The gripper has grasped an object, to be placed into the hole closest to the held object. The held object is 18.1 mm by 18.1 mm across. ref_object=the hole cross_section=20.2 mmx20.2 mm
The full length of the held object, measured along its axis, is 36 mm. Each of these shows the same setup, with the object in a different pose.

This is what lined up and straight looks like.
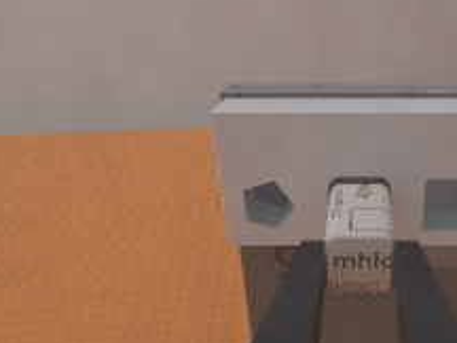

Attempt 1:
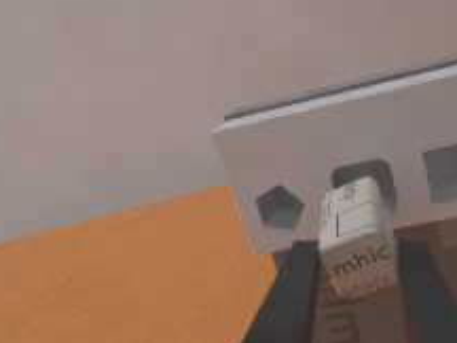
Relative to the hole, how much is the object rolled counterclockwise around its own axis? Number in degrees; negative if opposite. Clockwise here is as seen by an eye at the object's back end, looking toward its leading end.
+10
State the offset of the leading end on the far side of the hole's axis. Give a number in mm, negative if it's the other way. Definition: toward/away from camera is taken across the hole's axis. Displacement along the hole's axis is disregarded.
+3.2
